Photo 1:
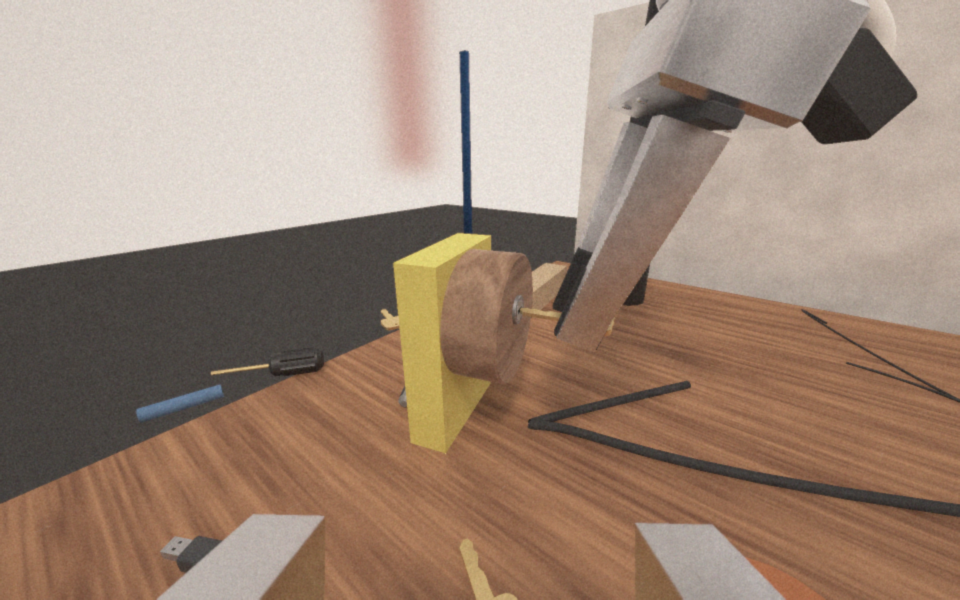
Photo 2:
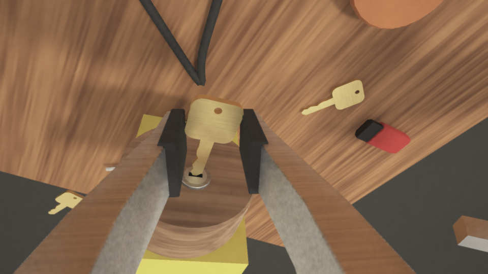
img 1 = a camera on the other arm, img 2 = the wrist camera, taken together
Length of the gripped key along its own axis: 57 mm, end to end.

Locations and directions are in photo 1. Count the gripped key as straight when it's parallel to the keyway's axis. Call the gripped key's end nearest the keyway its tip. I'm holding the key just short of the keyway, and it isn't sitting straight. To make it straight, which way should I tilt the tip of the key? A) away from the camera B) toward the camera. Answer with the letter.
B

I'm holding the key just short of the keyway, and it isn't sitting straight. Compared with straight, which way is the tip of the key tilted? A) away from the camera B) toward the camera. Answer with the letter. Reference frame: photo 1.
A

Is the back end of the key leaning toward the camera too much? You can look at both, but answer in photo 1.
Yes
